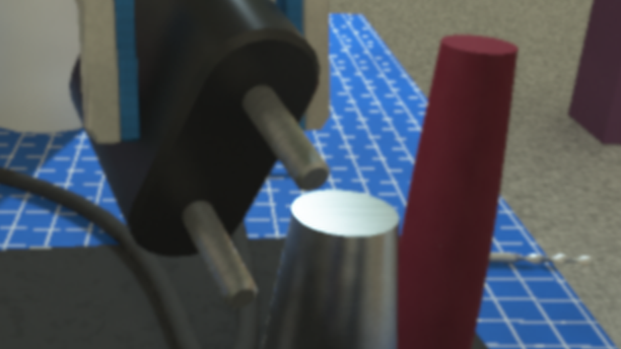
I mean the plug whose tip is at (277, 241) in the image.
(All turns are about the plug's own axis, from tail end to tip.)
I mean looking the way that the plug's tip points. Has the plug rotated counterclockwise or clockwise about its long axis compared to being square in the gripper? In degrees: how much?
counterclockwise, 18 degrees

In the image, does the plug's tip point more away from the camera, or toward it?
toward

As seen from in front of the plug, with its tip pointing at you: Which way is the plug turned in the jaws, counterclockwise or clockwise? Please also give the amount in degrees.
clockwise, 18 degrees
